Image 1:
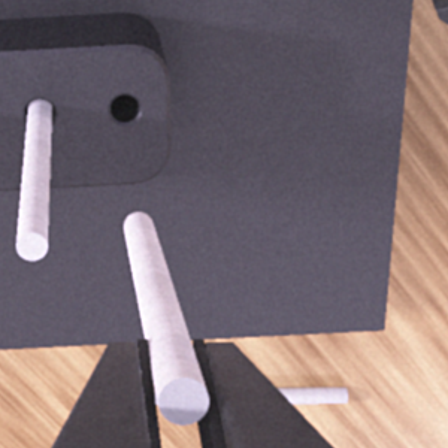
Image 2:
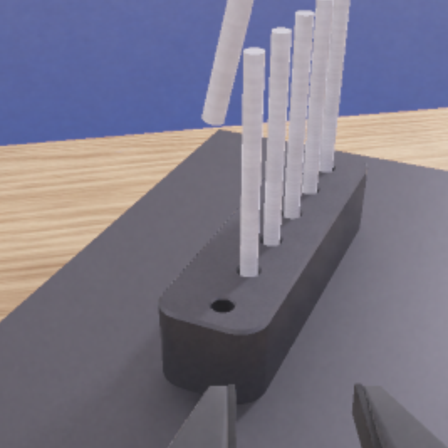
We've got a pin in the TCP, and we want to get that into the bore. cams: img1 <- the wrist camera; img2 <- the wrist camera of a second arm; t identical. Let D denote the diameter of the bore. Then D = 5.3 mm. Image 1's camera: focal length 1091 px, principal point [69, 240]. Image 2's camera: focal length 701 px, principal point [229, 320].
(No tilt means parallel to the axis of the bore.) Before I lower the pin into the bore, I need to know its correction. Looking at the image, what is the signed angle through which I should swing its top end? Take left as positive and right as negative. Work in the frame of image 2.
12.6°
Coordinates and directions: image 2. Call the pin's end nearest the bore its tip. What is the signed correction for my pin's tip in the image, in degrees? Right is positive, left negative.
12.6°
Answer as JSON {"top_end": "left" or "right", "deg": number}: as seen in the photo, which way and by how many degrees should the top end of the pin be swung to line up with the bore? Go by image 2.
{"top_end": "left", "deg": 12.6}
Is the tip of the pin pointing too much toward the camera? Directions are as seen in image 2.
No
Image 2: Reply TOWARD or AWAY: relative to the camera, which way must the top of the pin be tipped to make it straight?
AWAY
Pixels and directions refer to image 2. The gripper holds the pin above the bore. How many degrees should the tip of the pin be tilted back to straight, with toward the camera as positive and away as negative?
+6.2°
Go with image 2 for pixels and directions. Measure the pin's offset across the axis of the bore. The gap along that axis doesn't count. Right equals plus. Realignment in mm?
1.8 mm
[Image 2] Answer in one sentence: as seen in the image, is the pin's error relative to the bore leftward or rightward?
Its error is leftward.
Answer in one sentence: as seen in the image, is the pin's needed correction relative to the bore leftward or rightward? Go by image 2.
Its needed correction is rightward.
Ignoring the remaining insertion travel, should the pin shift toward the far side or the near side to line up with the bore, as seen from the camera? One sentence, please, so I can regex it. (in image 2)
It should shift toward the near side.
